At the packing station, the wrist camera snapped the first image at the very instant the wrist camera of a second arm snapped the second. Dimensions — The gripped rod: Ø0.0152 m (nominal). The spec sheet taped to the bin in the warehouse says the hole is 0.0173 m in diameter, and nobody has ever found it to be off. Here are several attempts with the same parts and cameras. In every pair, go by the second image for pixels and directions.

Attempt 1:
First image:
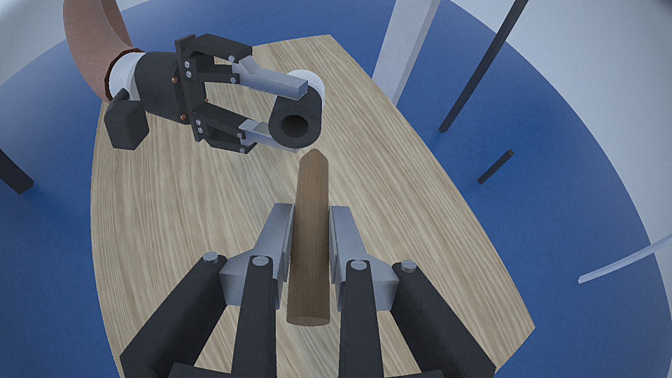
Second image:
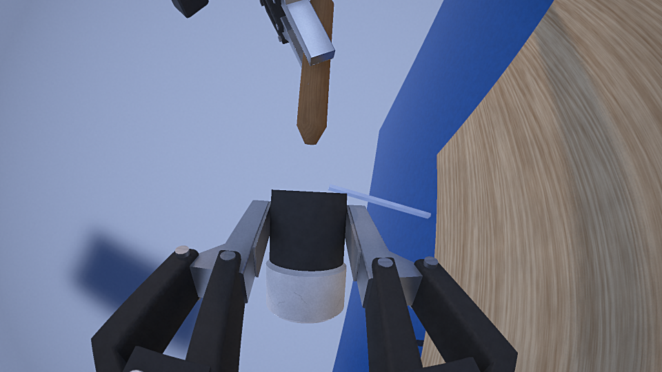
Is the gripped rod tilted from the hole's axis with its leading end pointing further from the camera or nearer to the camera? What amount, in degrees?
0°

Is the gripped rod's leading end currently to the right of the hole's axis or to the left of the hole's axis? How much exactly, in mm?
1 mm left

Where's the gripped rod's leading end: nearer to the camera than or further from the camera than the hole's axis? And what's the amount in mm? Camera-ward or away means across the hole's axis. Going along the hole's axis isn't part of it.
13 mm further
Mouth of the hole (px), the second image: (309, 191)

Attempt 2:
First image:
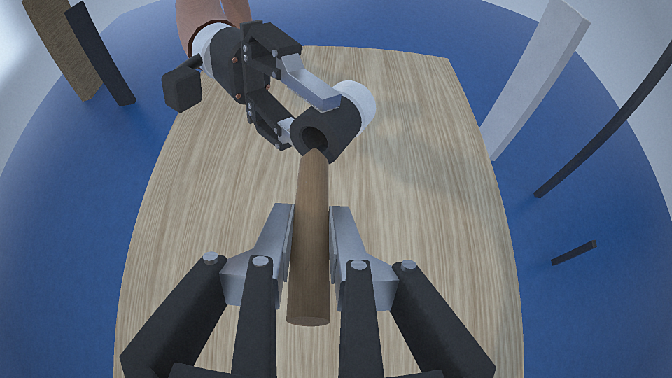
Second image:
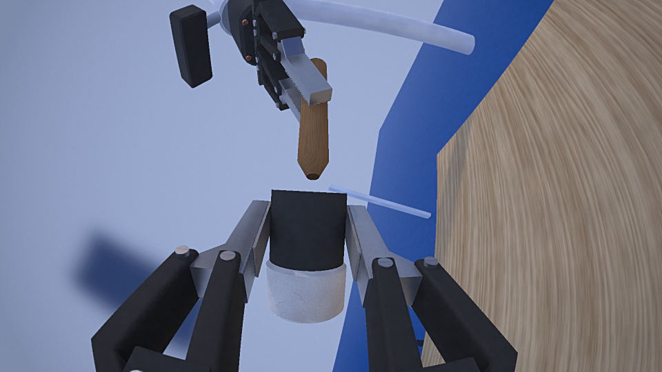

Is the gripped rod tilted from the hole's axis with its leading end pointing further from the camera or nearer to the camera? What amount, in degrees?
29° nearer

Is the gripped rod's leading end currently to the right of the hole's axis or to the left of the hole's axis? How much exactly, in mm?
1 mm right

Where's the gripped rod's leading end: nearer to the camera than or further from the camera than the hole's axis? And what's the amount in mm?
5 mm further
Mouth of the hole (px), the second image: (309, 191)
